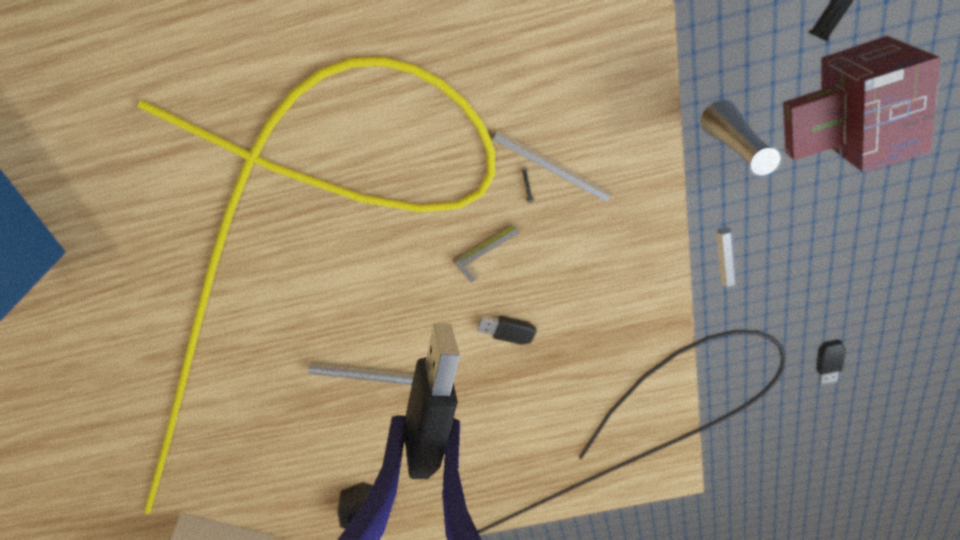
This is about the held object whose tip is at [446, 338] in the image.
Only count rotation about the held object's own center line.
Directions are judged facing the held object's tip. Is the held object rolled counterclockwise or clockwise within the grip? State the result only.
Counterclockwise
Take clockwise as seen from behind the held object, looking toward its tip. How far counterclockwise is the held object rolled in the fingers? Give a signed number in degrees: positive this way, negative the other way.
-12
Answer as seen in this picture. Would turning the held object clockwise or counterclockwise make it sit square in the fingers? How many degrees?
12° clockwise
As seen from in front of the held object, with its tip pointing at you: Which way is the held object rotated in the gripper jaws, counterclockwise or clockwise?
Counterclockwise
